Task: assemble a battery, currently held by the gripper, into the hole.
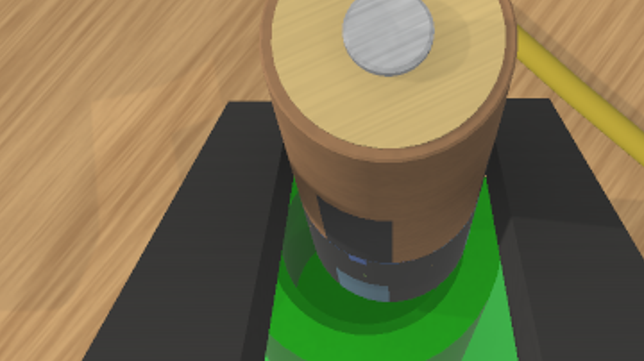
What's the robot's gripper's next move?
Tilt the battery's back end 3° toward the top of the picture, pivoting on its tip. Move the battery 2.7 mm to the left and 0.8 mm toward the bottom of the picture. Then slide it straight in.
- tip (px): [390, 223]
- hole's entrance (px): [366, 235]
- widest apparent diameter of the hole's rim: 171 px
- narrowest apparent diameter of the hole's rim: 167 px
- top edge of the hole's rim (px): [367, 153]
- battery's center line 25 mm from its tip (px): [389, 171]
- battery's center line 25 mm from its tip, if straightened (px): [395, 158]
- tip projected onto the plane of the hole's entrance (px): [389, 229]
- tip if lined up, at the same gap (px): [366, 229]
